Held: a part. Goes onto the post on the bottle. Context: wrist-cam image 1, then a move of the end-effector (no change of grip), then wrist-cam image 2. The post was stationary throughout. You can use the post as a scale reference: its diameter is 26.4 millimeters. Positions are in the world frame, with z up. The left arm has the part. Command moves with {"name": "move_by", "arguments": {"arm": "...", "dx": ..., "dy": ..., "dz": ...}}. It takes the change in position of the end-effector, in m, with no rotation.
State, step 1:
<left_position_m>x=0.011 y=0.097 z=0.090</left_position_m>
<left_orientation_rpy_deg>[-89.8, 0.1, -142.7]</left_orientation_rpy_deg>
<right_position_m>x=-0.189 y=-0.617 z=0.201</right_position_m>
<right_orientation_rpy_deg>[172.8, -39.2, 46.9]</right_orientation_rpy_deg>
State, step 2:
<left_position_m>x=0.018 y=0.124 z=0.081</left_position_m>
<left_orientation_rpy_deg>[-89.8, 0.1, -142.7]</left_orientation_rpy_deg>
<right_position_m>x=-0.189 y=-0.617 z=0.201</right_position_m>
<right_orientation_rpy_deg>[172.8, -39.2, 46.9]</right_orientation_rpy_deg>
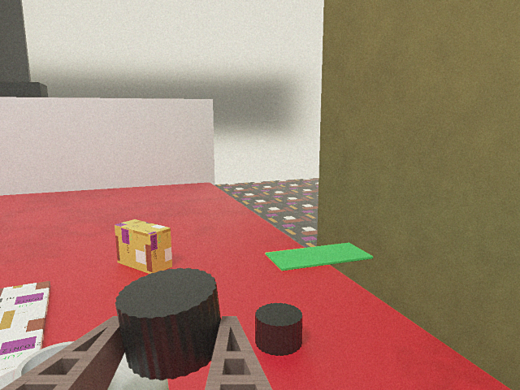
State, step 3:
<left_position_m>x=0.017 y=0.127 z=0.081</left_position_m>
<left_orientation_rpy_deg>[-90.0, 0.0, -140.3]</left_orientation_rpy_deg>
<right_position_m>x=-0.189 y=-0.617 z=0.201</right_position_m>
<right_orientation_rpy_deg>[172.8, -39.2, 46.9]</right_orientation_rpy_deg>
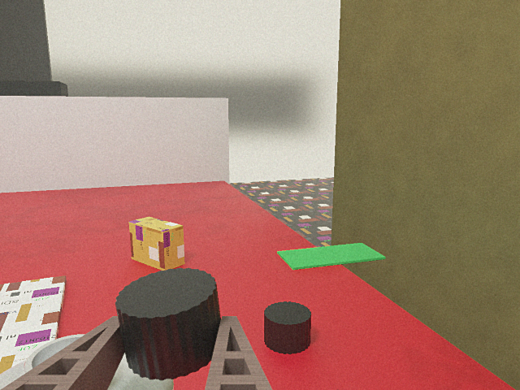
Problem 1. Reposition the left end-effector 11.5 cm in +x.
{"name": "move_by", "arguments": {"arm": "left", "dx": 0.115, "dy": 0.000, "dz": 0.000}}
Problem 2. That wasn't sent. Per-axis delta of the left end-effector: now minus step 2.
x=-0.001 y=0.003 z=0.000
